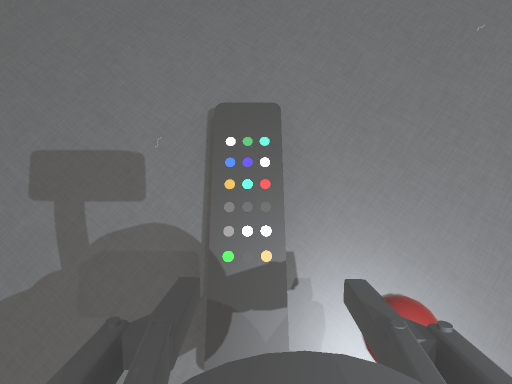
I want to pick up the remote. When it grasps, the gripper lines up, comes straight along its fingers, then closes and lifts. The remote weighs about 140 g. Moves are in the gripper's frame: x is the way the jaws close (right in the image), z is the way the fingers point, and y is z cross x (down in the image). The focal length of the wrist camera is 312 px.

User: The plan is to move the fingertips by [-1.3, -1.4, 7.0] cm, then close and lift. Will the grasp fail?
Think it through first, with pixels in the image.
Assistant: Open fingertips: [199, 224] and [297, 225]
Their height above the table: 0.9 cm
Way in: clear.
The fingers overlap it by 1.4 cm from their tips.
Width at the pads: 4.8 cm
Once gripped, the pads press on it head-on.
Weight: about 140 g
Center of mass: [247, 227]
The pads can hold that.
Answer: No

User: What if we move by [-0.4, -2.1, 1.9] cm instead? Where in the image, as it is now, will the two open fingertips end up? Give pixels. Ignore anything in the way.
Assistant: [197, 235] and [327, 237]

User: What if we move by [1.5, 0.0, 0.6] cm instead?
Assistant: [232, 283] and [370, 285]

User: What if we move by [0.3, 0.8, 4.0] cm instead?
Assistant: [216, 272] and [329, 273]

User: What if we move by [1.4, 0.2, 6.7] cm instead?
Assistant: [238, 249] and [337, 250]

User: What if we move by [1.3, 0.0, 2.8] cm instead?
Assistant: [232, 267] and [353, 269]

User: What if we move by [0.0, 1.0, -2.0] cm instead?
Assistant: [191, 333] and [356, 335]
